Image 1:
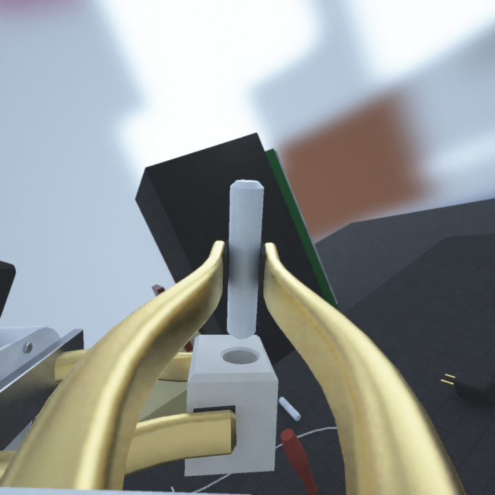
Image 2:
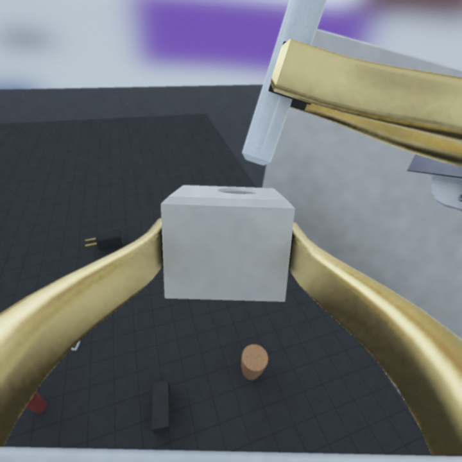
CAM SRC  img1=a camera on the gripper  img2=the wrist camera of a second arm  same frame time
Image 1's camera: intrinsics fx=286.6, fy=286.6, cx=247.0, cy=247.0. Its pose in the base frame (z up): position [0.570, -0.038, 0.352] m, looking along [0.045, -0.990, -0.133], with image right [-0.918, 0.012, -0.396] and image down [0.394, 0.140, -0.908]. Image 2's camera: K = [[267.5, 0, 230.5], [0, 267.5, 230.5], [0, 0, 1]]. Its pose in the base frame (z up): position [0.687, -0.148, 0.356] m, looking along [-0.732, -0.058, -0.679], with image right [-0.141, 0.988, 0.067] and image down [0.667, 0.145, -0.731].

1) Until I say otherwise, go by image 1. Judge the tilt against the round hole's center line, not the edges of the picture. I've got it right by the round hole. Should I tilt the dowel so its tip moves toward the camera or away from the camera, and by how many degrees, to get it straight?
Tip toward the camera, 15°
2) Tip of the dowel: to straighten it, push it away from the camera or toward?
Toward
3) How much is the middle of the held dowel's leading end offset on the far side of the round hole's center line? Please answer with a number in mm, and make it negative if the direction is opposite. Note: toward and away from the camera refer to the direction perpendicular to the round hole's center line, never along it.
-5.6
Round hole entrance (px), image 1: [240, 354]
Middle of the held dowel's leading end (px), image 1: [241, 333]
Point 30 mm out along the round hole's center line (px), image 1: [242, 286]
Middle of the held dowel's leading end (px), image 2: [254, 162]
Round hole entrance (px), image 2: [239, 190]
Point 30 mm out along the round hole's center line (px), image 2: [242, 110]
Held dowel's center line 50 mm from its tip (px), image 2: [303, 14]
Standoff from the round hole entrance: 11.4 mm
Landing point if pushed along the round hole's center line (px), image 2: [253, 191]
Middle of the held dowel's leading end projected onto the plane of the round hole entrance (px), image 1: [240, 360]
